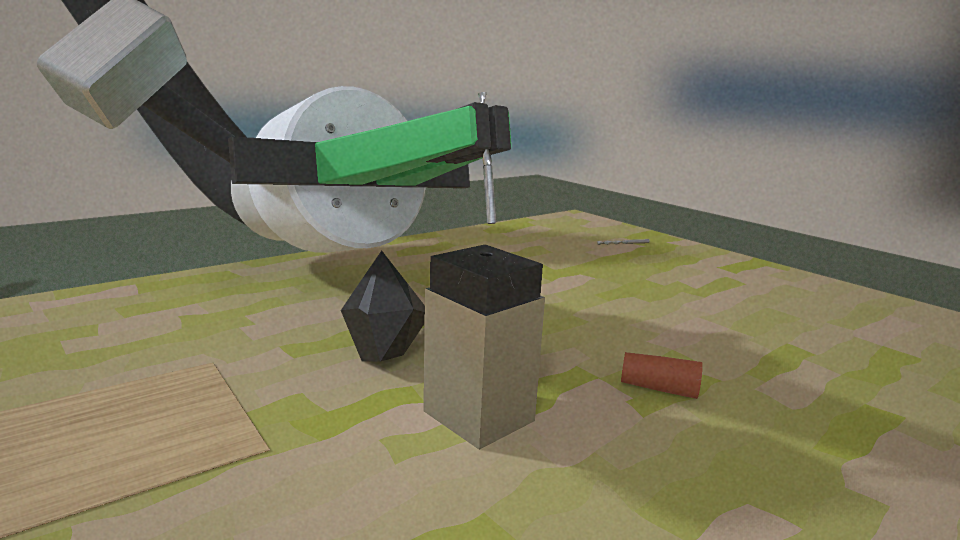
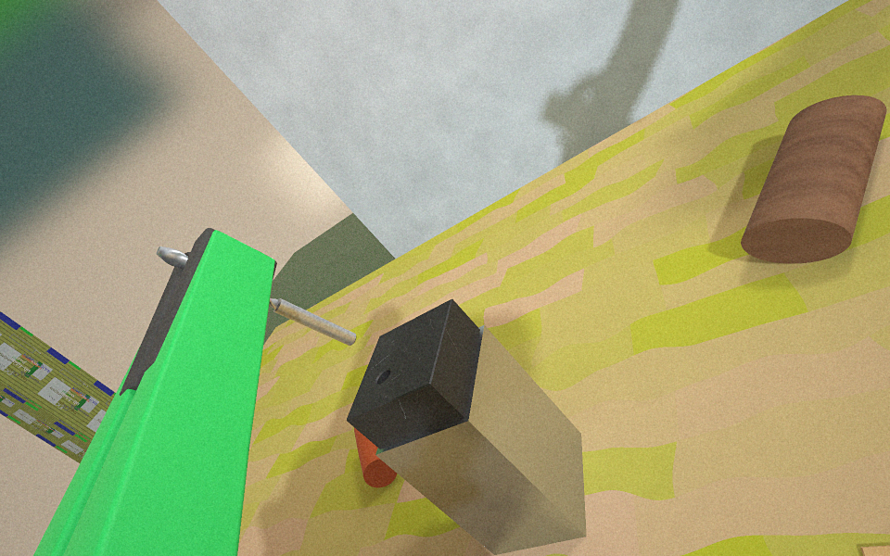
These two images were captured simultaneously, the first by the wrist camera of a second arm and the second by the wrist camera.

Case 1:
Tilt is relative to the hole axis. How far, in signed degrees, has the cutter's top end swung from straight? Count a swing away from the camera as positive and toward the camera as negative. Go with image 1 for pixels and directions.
+17°
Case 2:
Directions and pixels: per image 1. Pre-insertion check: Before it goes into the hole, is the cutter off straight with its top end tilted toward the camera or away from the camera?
Its top end is tilted 17° away from the camera.
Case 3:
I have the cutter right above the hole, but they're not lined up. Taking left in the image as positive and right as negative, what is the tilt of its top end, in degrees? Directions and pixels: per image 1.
7°
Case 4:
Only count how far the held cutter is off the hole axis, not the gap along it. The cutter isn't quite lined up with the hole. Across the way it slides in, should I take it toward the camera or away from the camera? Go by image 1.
away
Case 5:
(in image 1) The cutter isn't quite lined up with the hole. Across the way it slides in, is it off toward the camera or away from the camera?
toward
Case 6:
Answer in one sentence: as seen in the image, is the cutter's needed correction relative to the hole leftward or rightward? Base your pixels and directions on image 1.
Its needed correction is leftward.
